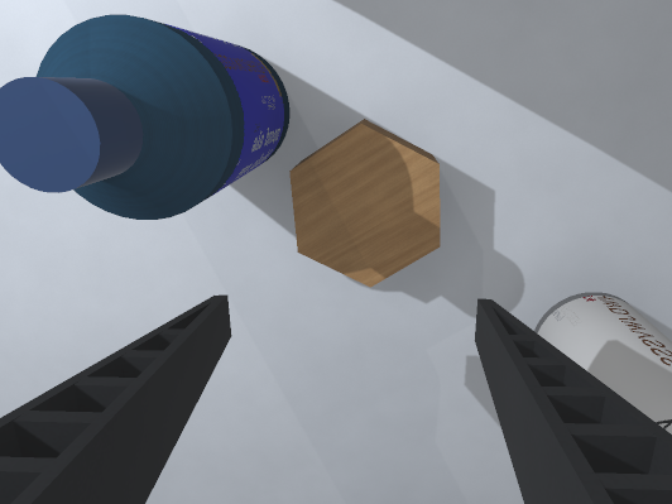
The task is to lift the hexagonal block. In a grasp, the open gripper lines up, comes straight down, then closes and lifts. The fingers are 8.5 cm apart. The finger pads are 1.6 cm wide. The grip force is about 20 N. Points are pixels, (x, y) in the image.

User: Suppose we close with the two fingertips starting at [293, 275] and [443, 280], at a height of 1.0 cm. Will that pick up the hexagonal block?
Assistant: No.
